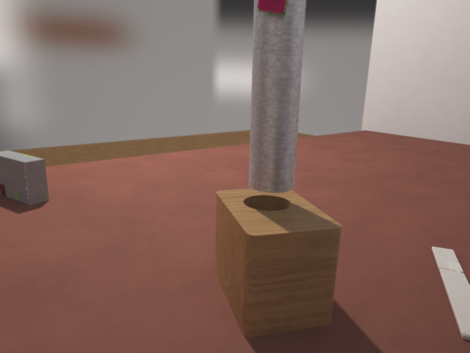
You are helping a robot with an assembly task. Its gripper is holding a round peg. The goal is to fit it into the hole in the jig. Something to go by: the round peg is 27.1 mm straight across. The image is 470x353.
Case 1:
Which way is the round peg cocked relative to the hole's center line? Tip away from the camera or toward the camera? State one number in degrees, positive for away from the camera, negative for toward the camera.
-1
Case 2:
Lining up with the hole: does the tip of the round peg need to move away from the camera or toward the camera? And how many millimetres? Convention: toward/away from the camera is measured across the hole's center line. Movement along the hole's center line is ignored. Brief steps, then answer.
Tip at [271, 186], hole at [267, 202]
Gap along the axis ≈ 11.0 mm
Pushed straight in, it lands at [270, 203]
Its miss has a component of 1.0 px toward the camera
Scale that way ≈ 0.53 px/mm
Offset = 1.0 / 0.53 = 1.9 mm
Answer: 1.9 mm away
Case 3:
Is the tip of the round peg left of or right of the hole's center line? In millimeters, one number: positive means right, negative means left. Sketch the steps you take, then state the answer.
Tip at [271, 186], hole at [267, 202]
Gap along the axis ≈ 11.0 mm
Pushed straight in, it lands at [270, 203]
Its miss has a component of 3.0 px right
Scale that way ≈ 1.65 px/mm
Offset = 3.0 / 1.65 = 1.8 mm
Answer: 1.8
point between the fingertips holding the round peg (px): [276, 17]
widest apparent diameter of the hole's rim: 48 px
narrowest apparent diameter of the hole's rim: 16 px
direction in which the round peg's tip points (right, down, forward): [-0.02, 0.97, 0.25]
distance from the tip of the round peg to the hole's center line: 2.6 mm
